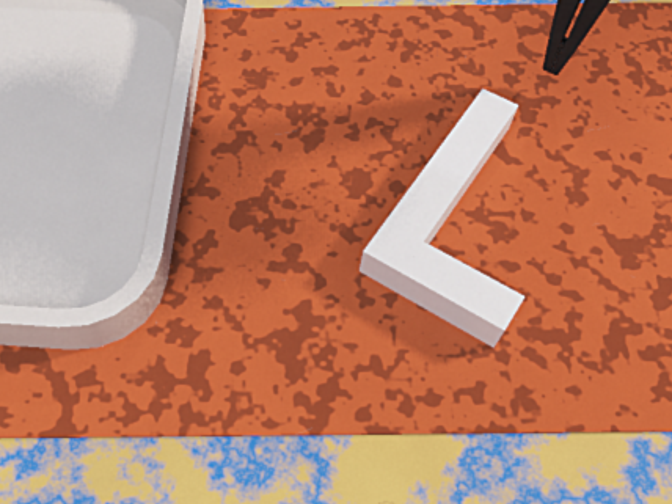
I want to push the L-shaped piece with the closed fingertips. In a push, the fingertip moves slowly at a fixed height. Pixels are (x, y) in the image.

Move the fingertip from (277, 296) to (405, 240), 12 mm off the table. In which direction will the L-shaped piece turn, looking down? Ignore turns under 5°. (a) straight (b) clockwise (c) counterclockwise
a
